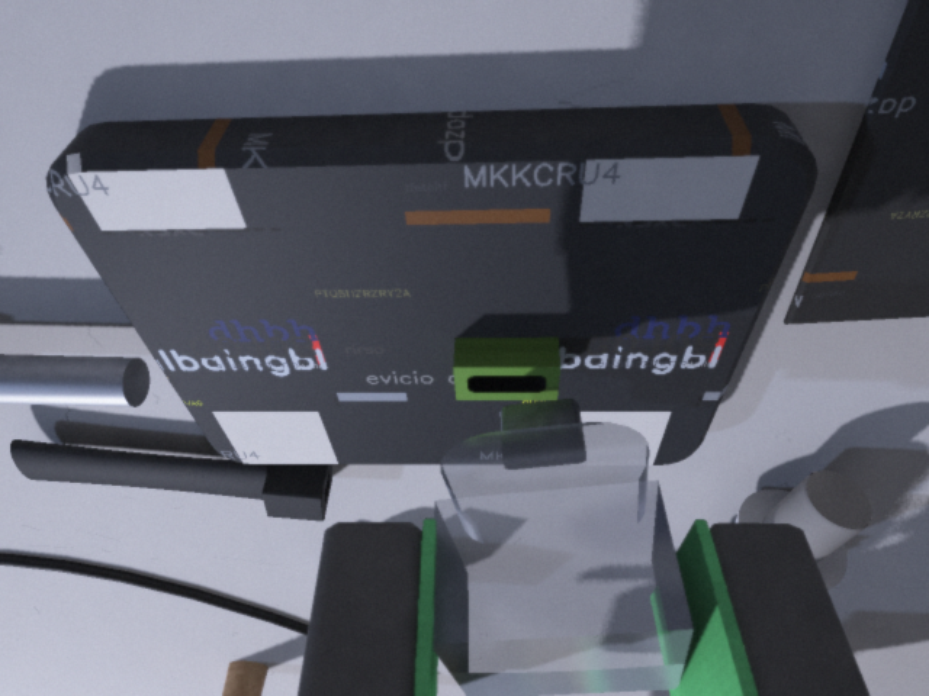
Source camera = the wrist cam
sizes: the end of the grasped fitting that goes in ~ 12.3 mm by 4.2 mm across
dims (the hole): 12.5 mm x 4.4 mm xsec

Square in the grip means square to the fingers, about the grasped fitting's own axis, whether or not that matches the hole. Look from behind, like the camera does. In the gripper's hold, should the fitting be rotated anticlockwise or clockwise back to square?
It should be rotated clockwise by 11.2 degrees.
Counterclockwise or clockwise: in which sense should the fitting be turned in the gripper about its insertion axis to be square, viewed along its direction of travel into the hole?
Clockwise
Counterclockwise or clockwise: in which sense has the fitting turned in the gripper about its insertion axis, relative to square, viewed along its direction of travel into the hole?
Counterclockwise
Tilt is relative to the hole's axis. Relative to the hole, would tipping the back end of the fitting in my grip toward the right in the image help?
No
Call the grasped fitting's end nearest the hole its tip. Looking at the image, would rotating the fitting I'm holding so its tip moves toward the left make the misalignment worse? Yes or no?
Yes
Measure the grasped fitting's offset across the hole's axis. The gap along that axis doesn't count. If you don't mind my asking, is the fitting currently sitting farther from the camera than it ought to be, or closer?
farther
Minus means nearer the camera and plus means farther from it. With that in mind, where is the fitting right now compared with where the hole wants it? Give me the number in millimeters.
+3 mm
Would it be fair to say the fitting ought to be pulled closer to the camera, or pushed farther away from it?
pulled
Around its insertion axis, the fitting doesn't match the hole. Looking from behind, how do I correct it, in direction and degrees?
Clockwise by 7.9°
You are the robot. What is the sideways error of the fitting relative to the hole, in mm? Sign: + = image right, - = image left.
+5 mm
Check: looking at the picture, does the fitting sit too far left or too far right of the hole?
Too far right
